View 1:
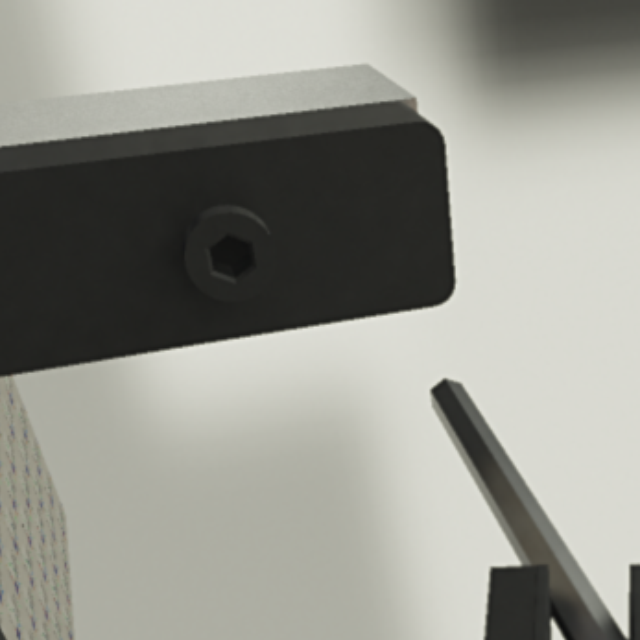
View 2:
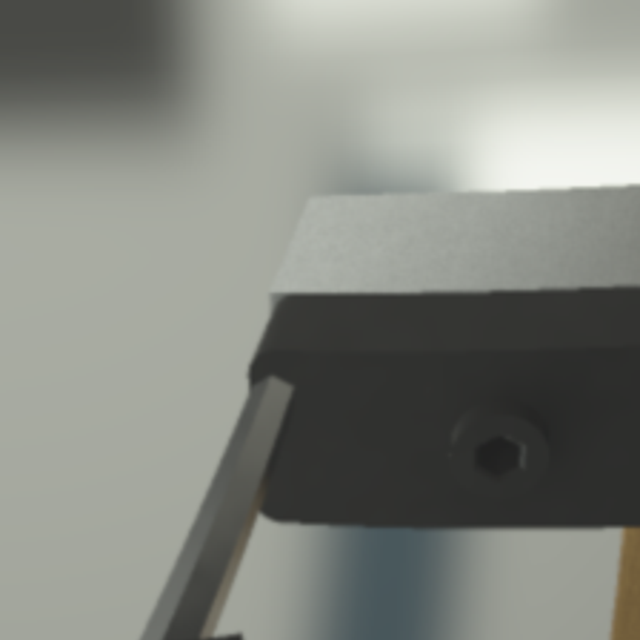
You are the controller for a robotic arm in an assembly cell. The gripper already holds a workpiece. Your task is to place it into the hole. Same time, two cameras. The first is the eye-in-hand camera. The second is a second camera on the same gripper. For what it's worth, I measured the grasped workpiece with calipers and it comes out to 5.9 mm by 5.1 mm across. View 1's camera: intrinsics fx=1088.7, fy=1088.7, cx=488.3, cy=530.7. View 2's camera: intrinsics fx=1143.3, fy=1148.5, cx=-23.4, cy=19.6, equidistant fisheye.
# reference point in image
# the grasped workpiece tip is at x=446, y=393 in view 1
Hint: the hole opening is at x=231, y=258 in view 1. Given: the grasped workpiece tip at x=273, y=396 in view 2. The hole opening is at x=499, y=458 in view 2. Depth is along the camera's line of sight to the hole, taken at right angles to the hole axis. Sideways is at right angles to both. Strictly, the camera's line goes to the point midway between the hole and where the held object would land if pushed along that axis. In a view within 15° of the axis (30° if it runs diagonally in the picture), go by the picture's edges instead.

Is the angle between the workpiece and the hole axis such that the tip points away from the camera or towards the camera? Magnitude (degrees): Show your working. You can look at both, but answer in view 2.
If it were straight, the workpiece would be seen about 32° from end-on
It's seen about 31° from end-on
Its rear end leans 32 - 31 = 1° towards the camera, so its tip points away from the camera
=> away, 1°
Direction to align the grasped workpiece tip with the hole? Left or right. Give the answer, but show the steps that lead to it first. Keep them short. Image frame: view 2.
Tip at x=273, y=396, hole at x=499, y=458
Gap along the axis ≈ 17.8 mm
Pushed straight in, it lands at x=298, y=328
Its miss has a component of 221.3 px left
Scale that way ≈ 7.33 px/mm
Offset = 221.3 / 7.33 = 30.2 mm
=> right
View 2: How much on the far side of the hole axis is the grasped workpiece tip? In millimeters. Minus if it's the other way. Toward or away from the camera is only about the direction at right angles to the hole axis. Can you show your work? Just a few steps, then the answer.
View 2: tip at x=273, y=396, hole at x=499, y=458
View 1: tip at x=446, y=393, hole at x=231, y=258
Let g be the gap along the axis, d the offset away from view 2's camera, and s the offset to the right in view 2
s ≈ -30.2 mm
In view 2 it looks -7.2 mm out along the axis: 0.55 g + 0.82 d + 0.14 s = -7.2
In view 1 it looks 28.0 mm out along the axis: 0.29 g - 0.91 d - 0.28 s = 28.0
Solving: g = 18.0 mm, d = -15.7 mm
=> -15.7
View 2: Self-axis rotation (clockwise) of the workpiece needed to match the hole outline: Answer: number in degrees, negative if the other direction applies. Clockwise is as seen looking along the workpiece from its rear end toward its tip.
2
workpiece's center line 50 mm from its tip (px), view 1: x=553, y=570
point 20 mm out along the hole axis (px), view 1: x=245, y=299
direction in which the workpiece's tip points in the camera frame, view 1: [-0.28, -0.51, 0.81]
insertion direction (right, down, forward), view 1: [-0.29, -0.49, 0.82]
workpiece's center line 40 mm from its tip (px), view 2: x=190, y=607
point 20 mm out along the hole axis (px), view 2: x=494, y=548
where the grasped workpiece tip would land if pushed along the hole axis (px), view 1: x=418, y=352
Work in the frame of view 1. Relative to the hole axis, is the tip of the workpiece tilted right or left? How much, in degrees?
right, 1°
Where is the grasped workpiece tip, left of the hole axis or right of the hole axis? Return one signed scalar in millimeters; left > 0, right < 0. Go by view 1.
-19.2
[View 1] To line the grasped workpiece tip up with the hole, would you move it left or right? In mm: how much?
left, 19.2 mm
